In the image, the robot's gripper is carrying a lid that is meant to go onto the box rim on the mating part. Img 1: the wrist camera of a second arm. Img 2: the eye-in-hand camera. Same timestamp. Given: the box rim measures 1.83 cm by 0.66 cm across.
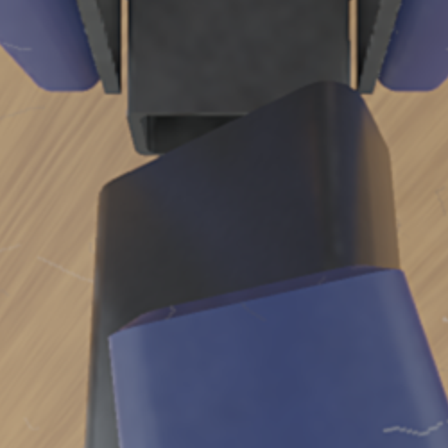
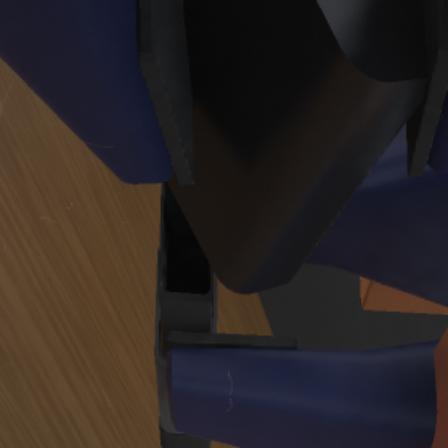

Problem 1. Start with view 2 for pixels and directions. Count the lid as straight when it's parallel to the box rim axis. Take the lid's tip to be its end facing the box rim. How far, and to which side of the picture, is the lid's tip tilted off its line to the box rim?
16° to the left
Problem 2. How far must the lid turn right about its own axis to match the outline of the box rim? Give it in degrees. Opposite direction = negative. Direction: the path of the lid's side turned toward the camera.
-30
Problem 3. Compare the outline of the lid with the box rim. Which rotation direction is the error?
Counterclockwise
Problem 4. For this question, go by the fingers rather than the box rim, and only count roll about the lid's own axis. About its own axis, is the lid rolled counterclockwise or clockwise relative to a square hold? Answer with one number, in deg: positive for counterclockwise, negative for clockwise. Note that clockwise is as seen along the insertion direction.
29
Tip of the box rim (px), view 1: x=238, y=135
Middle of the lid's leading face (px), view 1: x=239, y=182
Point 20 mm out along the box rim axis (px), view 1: x=238, y=368
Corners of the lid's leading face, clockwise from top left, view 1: x=80, y=191, x=347, y=61, x=401, y=172, x=161, y=268
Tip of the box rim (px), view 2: x=187, y=235
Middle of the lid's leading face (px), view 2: x=221, y=202
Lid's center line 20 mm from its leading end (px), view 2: x=293, y=55
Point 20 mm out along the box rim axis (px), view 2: x=187, y=91
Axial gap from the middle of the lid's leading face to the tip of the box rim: 6.1 mm
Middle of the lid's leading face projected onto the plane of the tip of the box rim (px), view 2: x=219, y=238
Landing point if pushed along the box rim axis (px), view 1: x=239, y=107
